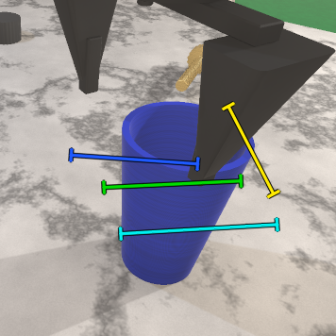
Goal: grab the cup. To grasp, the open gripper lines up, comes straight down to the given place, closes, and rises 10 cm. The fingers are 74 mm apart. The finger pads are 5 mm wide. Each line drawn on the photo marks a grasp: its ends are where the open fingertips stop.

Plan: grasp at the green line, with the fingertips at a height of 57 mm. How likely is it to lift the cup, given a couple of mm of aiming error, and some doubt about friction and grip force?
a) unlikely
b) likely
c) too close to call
b
